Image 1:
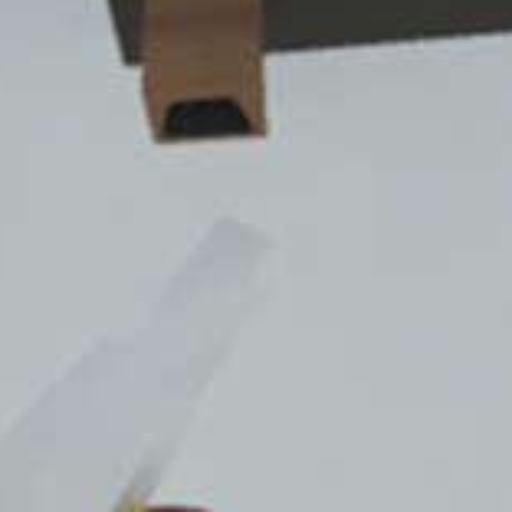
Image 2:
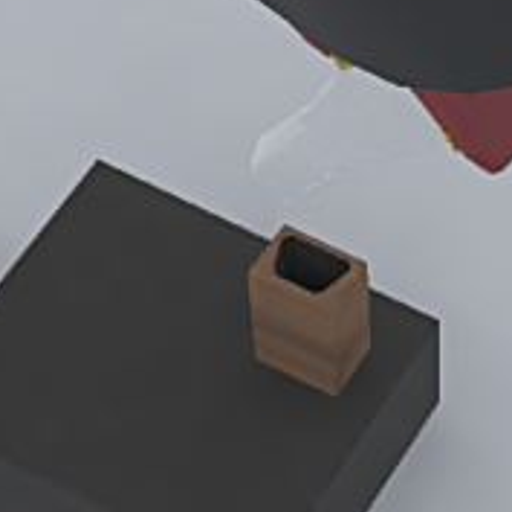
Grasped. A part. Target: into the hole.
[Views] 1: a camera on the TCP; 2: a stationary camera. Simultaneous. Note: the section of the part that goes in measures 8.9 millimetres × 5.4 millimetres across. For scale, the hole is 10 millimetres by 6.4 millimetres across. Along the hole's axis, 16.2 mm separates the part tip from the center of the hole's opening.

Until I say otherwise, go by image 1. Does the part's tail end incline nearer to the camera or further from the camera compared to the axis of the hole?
further

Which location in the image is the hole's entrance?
(204, 118)

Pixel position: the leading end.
(250, 241)

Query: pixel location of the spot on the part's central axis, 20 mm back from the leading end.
(138, 389)

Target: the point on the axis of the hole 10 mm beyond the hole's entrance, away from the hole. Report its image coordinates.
(205, 189)

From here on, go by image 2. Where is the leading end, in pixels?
(276, 173)

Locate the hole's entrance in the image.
(307, 266)

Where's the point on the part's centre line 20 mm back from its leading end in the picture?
(348, 125)

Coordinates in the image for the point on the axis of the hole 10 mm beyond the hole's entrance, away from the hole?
(304, 221)

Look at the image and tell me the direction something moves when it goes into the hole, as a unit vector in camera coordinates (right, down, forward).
[-0.06, 0.54, 0.84]

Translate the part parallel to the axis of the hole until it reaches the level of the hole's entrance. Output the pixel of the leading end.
(282, 247)

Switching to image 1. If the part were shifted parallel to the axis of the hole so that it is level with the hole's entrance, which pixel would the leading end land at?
(246, 120)

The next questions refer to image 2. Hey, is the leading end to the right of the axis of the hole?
no

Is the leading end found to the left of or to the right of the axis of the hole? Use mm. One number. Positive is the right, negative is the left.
-3.2
